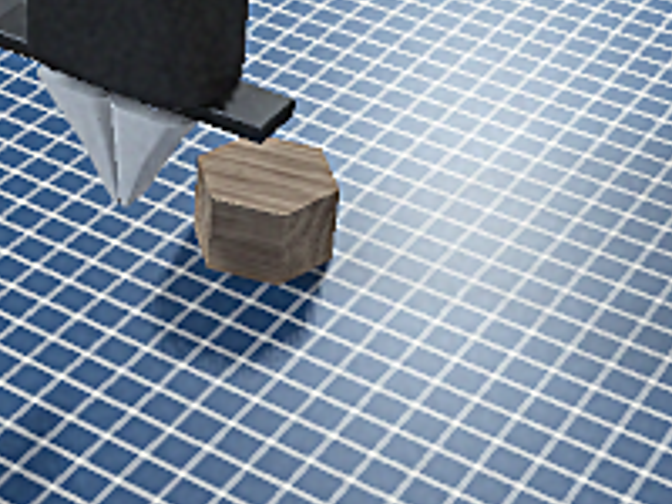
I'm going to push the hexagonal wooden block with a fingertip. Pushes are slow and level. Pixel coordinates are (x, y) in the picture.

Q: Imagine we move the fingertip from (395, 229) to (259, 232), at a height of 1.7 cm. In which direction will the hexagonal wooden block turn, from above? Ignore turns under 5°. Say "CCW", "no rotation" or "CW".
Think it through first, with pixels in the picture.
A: In the picture, it goes mostly left.
The center of mass is at (264, 207). Projected to the push's height, it's at (265, 200).
The push's line passes below the center of mass.
Pushing left, below the center of mass, turns it clockwise.
Answer: CW
